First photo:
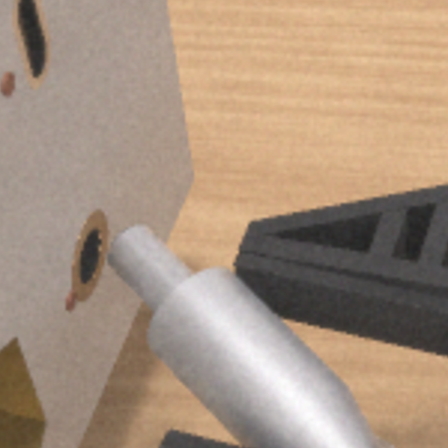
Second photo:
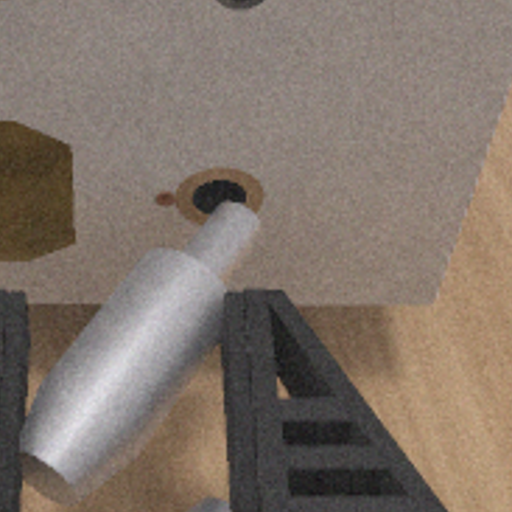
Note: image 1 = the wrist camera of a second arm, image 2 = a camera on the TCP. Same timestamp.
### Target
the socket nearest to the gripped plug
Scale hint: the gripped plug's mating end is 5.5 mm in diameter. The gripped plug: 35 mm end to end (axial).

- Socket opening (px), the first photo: (89, 255)
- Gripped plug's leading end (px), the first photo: (124, 242)
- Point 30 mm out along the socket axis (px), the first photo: (381, 323)
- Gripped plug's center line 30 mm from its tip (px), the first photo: (319, 441)
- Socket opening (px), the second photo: (219, 197)
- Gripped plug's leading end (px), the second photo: (243, 217)
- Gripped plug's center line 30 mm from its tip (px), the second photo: (77, 435)
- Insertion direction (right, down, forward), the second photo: [0.00, -0.77, 0.63]
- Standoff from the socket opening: 2.9 mm
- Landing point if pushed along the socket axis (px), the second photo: (241, 195)
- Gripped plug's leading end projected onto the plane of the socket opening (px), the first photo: (97, 235)

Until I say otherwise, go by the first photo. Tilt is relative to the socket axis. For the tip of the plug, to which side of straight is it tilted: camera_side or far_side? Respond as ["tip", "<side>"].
["tip", "far_side"]

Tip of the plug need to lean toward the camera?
Yes

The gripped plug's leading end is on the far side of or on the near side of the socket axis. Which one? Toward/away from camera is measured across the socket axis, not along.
Far side

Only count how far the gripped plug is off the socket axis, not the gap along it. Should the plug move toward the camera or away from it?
toward
